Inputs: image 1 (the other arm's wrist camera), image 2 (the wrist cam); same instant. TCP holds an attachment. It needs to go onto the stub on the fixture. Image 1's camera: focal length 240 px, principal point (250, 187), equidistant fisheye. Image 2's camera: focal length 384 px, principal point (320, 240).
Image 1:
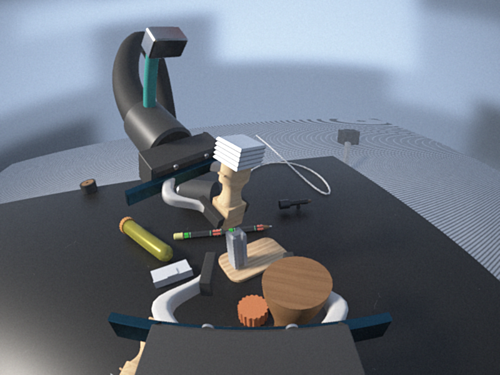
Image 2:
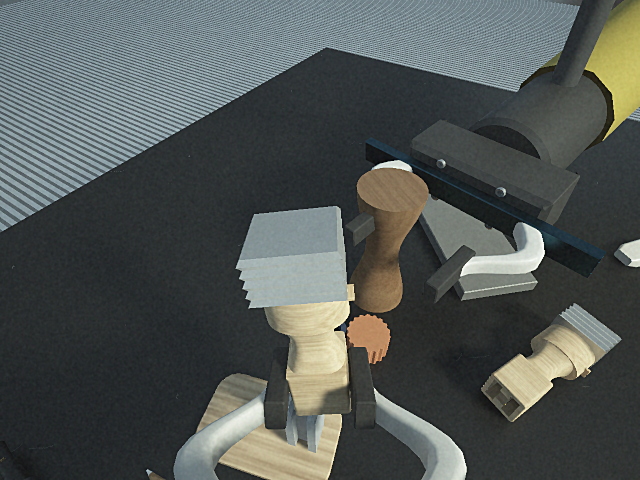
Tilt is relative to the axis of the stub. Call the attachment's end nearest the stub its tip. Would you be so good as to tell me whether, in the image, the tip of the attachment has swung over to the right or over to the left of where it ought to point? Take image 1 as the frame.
It has swung 13° over to the left.

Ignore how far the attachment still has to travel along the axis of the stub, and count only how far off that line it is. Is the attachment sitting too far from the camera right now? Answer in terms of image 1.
No

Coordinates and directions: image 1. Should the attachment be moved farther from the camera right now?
Yes

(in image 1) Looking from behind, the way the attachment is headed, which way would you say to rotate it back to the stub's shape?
Clockwise.

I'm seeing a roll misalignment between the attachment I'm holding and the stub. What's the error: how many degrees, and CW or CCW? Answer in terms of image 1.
16° CCW

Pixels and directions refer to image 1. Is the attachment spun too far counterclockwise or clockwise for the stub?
Counterclockwise

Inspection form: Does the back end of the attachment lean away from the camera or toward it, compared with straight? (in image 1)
The back end leans 4° toward the camera.

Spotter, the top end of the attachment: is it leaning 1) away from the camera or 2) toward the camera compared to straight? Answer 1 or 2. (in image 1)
2

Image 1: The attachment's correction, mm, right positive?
8 mm

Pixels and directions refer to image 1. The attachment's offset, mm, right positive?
-8 mm

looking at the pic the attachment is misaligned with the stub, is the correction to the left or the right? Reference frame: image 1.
to the right
